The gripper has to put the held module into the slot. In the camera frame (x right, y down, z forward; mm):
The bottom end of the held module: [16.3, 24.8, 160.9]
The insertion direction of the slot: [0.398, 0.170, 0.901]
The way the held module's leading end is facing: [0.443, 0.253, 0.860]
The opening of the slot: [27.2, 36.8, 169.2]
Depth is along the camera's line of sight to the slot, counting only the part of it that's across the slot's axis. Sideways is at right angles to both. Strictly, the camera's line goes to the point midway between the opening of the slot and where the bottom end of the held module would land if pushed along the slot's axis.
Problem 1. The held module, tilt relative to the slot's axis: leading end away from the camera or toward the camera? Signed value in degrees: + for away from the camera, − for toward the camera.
-3
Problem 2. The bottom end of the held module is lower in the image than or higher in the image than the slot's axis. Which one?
Higher
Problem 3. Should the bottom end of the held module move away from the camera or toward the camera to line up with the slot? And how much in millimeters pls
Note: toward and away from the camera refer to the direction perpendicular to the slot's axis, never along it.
Toward, 6.0 mm
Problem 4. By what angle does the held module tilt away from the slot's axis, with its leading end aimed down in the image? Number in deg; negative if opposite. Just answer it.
+5
